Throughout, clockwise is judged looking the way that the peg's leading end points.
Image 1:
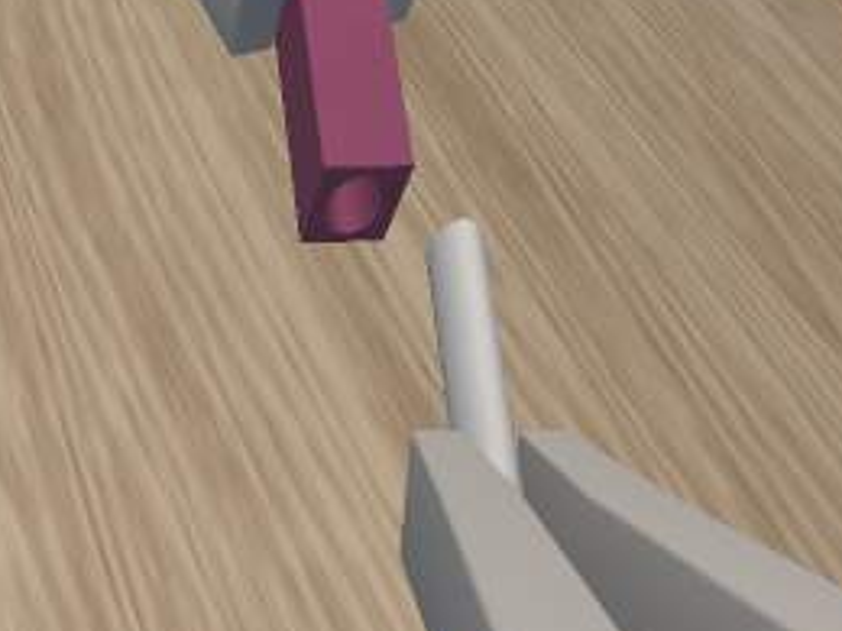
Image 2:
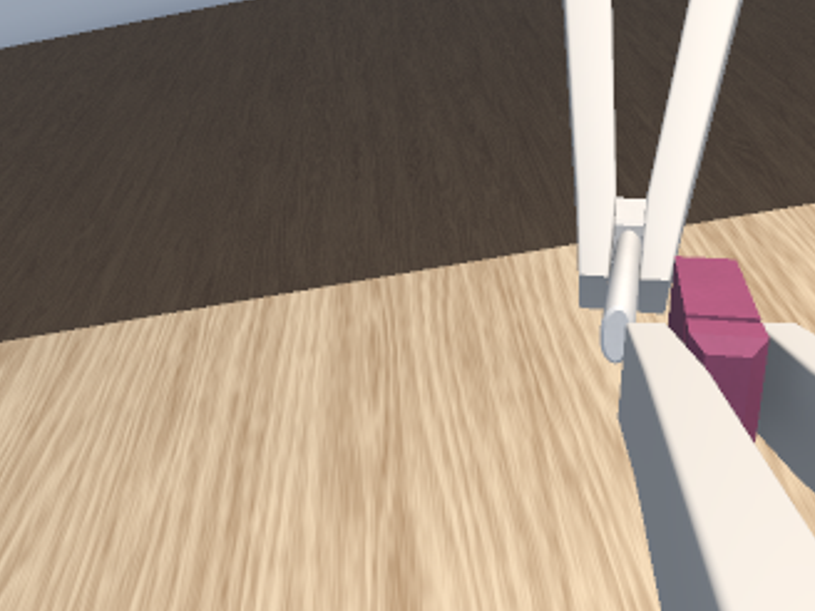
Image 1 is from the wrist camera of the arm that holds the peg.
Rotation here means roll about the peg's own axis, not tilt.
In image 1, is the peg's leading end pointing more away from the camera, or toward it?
away
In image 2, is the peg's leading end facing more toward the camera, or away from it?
toward
